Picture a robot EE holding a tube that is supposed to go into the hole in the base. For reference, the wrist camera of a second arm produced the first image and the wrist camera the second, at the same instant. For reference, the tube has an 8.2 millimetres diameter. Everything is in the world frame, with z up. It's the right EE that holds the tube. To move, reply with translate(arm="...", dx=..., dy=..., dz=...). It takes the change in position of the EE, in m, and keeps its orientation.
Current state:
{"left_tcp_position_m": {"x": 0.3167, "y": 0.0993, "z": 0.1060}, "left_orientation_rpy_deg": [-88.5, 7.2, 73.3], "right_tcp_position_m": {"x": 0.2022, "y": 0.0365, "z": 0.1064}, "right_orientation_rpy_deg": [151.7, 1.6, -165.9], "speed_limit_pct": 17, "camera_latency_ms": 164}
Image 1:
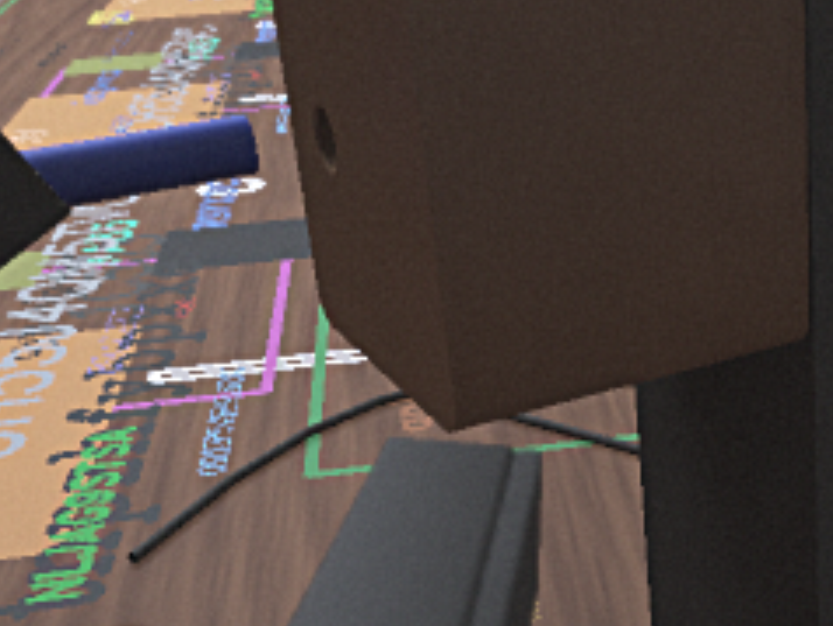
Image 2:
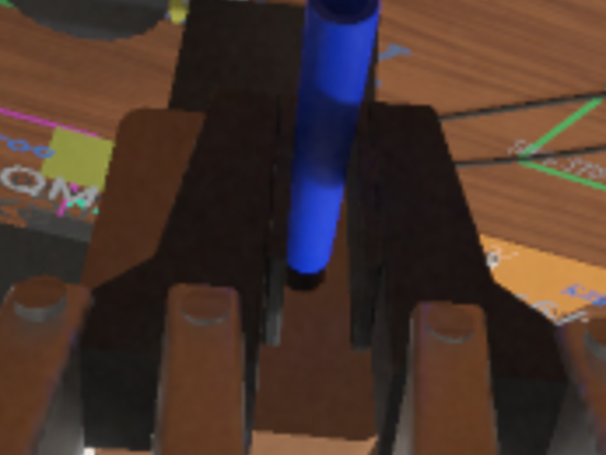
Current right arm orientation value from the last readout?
[151.7, 1.6, -165.9]
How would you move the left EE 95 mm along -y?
translate(arm="left", dx=0.0000, dy=-0.0950, dz=0.0000)
